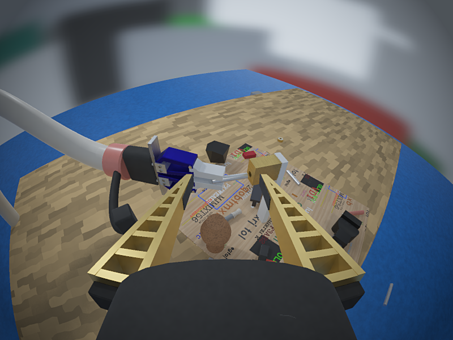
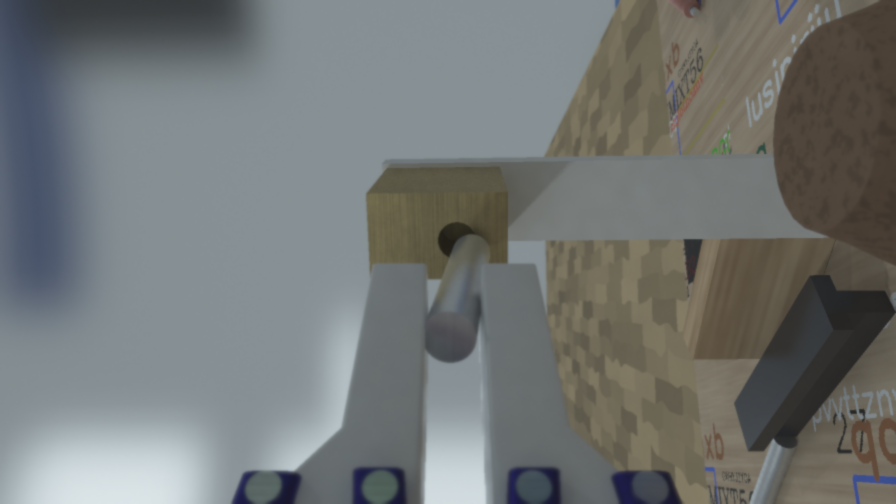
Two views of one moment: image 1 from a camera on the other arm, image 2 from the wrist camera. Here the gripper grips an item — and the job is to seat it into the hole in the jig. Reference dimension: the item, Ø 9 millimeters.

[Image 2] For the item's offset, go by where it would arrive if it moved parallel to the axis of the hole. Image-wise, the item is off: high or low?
Low

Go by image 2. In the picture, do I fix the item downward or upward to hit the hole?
Fix it upward in the picture.

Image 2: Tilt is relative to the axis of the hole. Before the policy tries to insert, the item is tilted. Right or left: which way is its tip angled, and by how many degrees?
Right, 4 degrees

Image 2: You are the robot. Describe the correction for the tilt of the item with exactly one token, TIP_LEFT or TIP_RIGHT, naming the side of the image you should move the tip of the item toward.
TIP_LEFT

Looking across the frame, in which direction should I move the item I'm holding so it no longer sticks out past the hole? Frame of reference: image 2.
To the left.

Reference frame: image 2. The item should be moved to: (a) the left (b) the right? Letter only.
a
